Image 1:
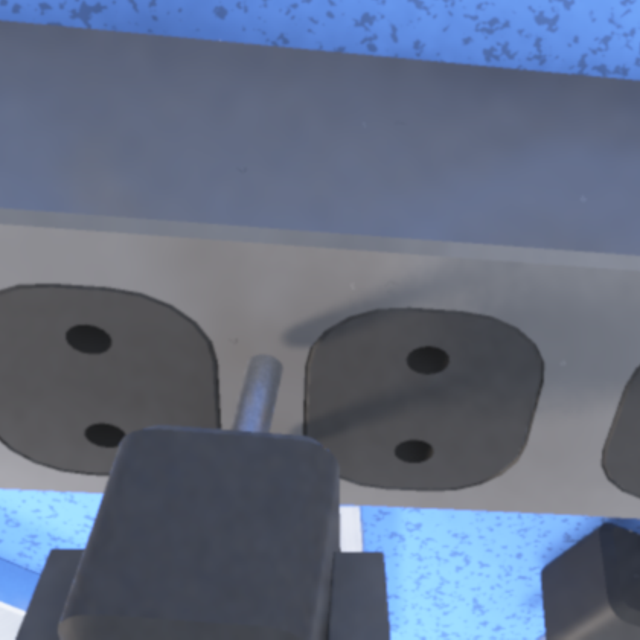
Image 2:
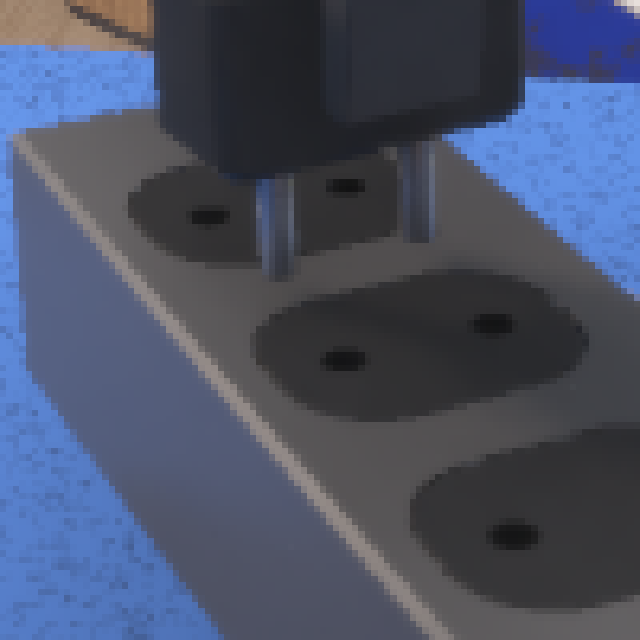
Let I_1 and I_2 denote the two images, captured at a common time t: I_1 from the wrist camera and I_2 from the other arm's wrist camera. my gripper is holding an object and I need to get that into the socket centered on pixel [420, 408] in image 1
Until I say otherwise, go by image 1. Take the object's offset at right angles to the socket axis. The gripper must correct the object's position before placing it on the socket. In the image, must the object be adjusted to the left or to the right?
To the right

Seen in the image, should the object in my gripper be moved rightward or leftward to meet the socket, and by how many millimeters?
Rightward, 19.1 mm

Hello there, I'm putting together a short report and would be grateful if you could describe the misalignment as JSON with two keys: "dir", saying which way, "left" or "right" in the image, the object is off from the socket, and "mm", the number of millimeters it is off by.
{"dir": "left", "mm": 19.1}

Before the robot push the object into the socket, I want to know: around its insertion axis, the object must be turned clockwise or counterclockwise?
Clockwise

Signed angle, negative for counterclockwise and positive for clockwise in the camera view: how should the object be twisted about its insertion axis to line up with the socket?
3°

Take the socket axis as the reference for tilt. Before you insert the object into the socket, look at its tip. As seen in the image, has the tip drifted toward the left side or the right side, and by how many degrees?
The right side, 4 degrees

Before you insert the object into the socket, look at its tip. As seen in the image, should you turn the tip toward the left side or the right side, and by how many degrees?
The left side, 4 degrees

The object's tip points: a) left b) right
b
